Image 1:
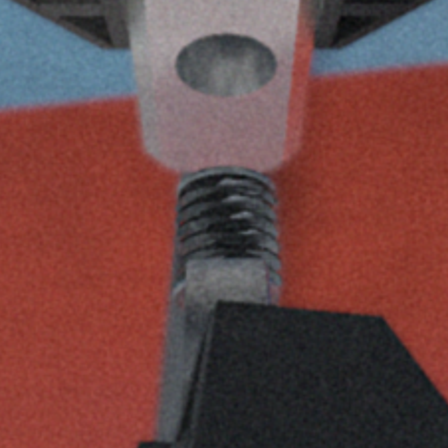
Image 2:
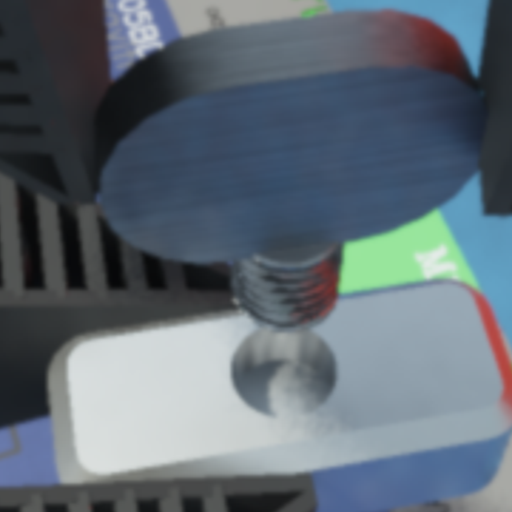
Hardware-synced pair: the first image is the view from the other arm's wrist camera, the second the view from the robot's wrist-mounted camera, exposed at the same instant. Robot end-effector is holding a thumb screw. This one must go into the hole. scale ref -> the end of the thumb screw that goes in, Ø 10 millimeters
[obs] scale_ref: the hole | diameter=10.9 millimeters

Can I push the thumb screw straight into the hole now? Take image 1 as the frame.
Yes. It's lined up and straight, so slide it straight in.
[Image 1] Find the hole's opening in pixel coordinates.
(226, 66)
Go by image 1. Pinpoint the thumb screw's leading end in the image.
(226, 190)
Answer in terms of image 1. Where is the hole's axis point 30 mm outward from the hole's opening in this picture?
(227, 348)
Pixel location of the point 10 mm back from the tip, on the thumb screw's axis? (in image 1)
(226, 291)
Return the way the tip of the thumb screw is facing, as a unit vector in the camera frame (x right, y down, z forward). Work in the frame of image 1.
[0.00, -0.77, 0.64]
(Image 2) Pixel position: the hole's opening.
(283, 369)
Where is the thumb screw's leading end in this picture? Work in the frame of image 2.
(286, 288)
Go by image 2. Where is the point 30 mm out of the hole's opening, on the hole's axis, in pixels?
(289, 188)
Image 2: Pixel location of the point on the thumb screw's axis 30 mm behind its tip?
(293, 57)
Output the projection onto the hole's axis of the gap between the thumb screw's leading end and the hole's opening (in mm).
15 mm
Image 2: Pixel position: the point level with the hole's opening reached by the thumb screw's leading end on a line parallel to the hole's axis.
(283, 369)
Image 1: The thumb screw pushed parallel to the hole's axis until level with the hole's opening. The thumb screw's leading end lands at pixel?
(226, 66)
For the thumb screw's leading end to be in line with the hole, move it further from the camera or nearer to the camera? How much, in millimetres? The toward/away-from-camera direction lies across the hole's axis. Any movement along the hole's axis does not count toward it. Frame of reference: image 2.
0 mm
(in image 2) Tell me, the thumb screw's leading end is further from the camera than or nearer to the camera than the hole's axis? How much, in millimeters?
0 mm
